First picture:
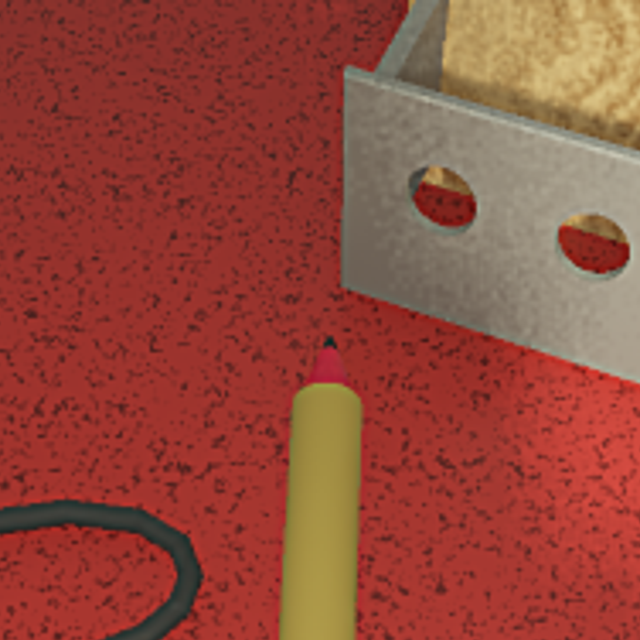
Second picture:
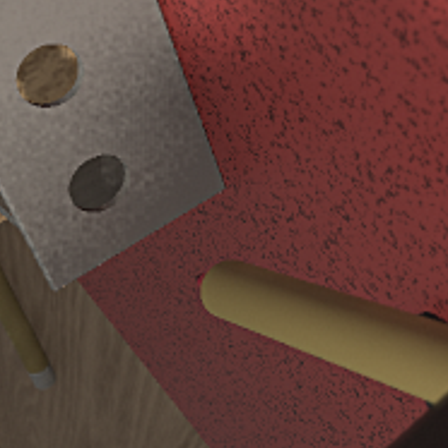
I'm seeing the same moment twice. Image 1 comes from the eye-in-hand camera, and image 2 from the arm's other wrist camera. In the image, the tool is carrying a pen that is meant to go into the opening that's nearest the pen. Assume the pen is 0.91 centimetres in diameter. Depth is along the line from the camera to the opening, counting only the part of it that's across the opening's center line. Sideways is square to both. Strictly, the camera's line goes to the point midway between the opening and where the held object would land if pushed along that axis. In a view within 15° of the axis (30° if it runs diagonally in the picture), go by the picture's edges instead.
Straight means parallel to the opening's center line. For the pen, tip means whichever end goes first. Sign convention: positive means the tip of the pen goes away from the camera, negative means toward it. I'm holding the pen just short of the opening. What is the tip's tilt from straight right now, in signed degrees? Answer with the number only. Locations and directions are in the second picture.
19
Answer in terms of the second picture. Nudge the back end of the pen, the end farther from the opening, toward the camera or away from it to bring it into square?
Away from it
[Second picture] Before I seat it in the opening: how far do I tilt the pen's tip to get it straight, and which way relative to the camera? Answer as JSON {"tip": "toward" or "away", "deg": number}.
{"tip": "toward", "deg": 19}
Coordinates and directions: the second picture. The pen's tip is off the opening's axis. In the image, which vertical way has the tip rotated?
Down
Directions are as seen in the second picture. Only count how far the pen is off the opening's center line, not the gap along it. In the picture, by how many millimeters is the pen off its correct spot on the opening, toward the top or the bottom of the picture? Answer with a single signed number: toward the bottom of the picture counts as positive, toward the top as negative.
+2.5 mm
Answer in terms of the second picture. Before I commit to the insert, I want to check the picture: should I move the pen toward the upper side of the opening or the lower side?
Move it toward the upper side in the picture.
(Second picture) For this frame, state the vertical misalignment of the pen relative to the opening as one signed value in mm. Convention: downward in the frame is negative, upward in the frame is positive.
-2.5 mm
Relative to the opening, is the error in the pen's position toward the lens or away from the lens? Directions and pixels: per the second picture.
Away from the lens
